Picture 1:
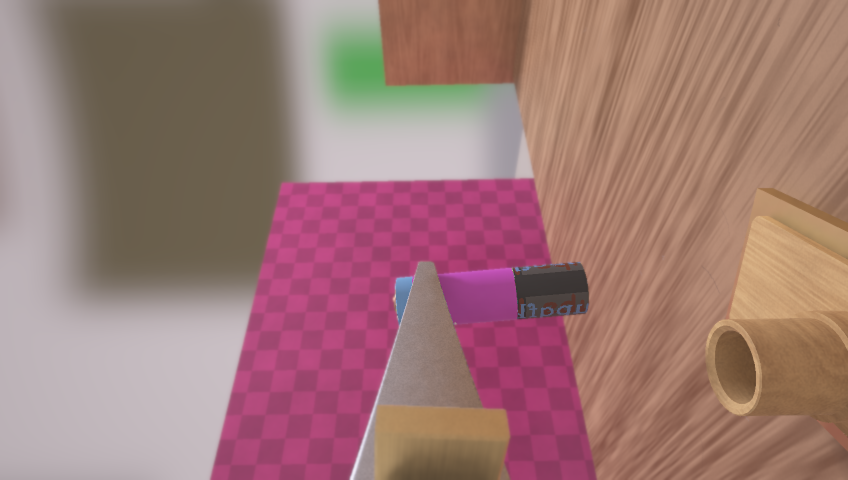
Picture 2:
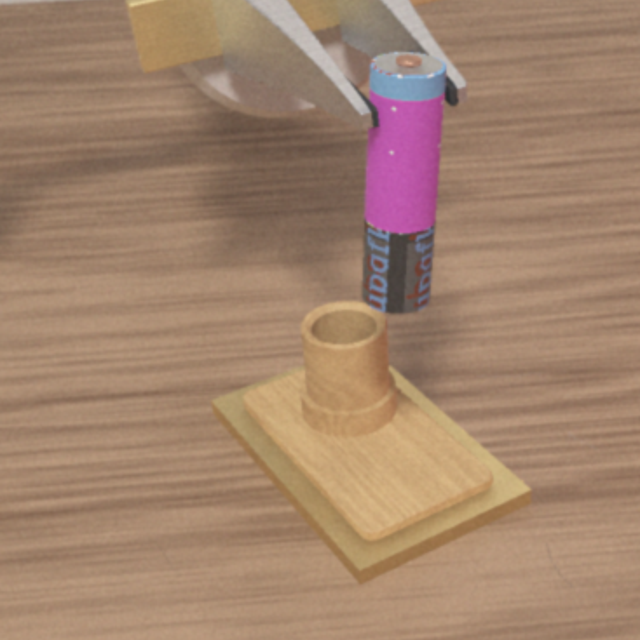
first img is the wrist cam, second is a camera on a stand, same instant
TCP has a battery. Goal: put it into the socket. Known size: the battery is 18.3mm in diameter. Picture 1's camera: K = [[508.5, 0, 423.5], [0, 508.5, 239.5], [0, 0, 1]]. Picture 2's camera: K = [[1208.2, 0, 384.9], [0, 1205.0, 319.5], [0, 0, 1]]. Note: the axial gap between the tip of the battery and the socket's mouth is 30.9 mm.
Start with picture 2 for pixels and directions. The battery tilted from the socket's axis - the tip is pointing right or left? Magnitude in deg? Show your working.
Tip at [395, 297]
50 mm back along its center line: [405, 122]
If it were straight, that would be at [388, 124]
The difference has a component of 17.0 px right
At about 4.07 px/mm, that's 17.0 / 4.07 = 4.2 mm
Its back end leans asin(4.2 / 50) = 5° that way, so its tip points left
So: Left, 5°
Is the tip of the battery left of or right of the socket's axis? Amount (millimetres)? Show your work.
Tip at [395, 297], socket at [343, 323]
Gap along the axis ≈ 30.9 mm
Pushed straight in, it lands at [399, 390]
Its miss has a component of 51.9 px right
Scale that way ≈ 3.4 px/mm
Offset = 51.9 / 3.4 = 15.3 mm
So: Right, 15.3 mm
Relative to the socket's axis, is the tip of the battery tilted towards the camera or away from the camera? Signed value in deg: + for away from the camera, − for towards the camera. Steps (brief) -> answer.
If it were straight, the battery would be seen about 58° from end-on
It's seen about 60° from end-on
Its back end leans 60 - 58 = 2° away from the camera, so its tip points towards the camera
So: -2
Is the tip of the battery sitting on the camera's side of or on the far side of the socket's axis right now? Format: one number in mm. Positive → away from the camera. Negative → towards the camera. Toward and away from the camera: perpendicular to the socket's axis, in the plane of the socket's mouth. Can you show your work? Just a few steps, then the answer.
Picture 2: tip at [395, 297], socket at [343, 323]
Picture 1: tip at [582, 287], socket at [730, 366]
Let g be the gap along the axis, d the offset away from picture 2's camera, and s the offset to the right in picture 2
s ≈ 15.2 mm
In picture 2 it looks 5.9 mm out along the axis: 0.84 g + 0.54 d - 0.01 s = 5.9
In picture 1 it looks -27.6 mm across the axis (down is positive): 0.92 d + 0.39 s = -27.6
Solving: g = 30.6 mm, d = -36.4 mm
So: -36.4
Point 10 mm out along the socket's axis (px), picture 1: [694, 367]
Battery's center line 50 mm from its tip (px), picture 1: [440, 299]
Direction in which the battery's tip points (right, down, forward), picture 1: [0.99, -0.09, -0.06]
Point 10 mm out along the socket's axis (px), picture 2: [341, 295]
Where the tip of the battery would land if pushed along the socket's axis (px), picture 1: [670, 286]
